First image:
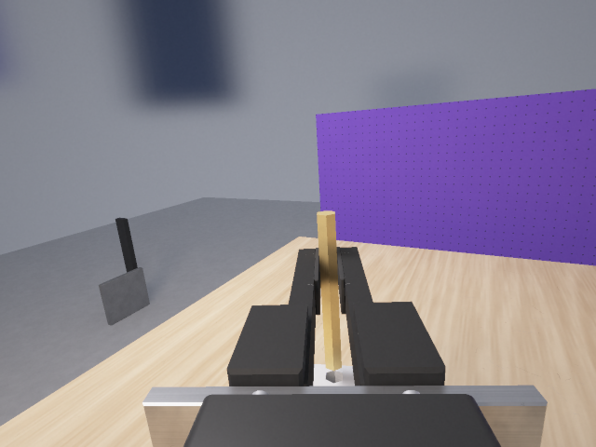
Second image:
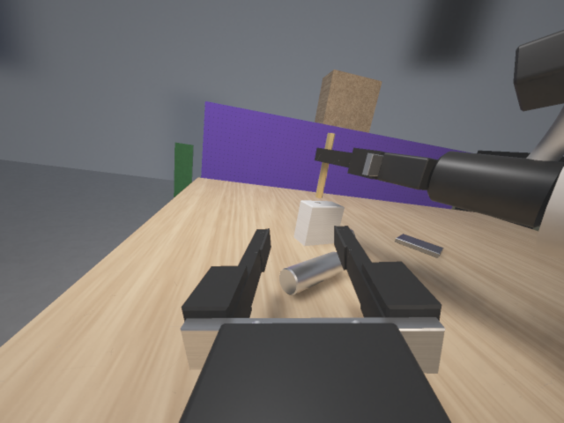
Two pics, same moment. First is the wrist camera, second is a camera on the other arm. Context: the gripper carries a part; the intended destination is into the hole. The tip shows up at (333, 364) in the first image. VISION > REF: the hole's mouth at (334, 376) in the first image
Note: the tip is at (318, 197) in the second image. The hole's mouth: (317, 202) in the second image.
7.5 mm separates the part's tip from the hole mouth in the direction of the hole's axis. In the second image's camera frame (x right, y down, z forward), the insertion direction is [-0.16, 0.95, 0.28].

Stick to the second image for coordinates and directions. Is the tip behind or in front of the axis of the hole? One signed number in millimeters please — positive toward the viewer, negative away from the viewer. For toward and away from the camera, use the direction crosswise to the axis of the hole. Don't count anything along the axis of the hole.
0.0

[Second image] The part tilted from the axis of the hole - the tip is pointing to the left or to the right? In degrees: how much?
Right, 1°

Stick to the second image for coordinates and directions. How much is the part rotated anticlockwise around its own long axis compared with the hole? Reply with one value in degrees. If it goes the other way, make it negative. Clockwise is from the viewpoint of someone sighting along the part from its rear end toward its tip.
6
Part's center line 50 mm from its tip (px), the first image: (329, 282)
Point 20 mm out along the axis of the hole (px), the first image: (332, 345)
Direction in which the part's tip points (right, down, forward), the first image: [0.07, 0.96, 0.25]
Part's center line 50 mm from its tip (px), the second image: (325, 162)
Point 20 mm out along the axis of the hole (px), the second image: (320, 189)
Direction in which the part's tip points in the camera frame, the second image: [-0.15, 0.95, 0.28]
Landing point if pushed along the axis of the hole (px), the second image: (317, 202)
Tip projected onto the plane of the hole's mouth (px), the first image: (334, 376)

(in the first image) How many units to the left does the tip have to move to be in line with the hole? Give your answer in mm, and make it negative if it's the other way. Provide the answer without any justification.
0.0
